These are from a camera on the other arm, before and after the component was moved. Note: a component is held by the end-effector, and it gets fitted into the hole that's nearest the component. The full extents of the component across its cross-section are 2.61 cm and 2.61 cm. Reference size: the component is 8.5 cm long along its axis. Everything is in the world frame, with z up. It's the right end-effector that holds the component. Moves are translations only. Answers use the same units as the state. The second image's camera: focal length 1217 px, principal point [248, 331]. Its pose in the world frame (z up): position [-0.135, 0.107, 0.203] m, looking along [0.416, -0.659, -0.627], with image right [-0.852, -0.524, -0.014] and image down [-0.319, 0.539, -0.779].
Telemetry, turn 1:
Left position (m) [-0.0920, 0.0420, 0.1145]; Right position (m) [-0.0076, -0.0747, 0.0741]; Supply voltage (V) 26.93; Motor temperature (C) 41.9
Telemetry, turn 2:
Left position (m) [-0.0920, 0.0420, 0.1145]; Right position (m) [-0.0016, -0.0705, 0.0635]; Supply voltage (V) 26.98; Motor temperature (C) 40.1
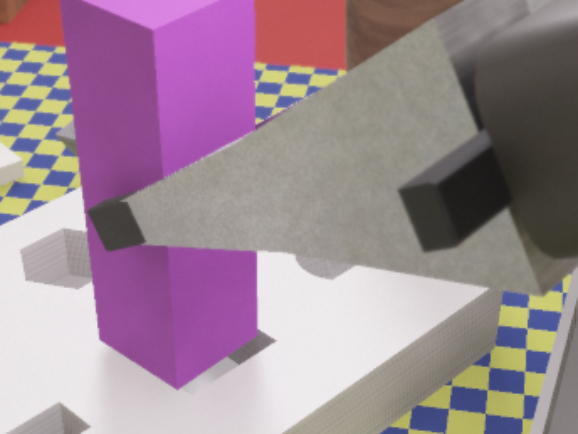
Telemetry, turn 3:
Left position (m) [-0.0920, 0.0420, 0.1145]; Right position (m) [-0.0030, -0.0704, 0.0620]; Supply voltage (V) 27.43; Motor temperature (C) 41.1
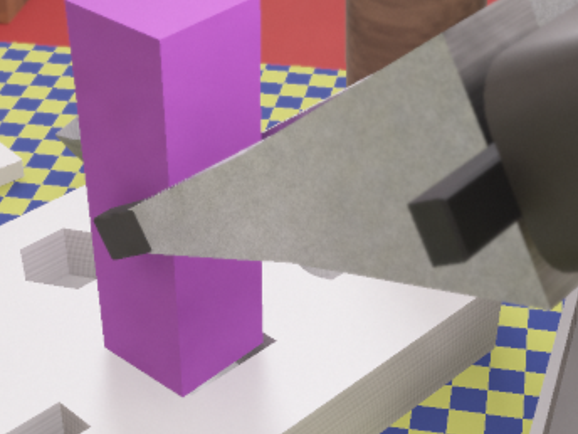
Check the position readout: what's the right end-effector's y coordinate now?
-0.0704 m
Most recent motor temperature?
41.1 C
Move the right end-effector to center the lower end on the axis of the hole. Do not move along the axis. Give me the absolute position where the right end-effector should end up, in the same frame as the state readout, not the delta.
[-0.0042, -0.0736, 0.0620]
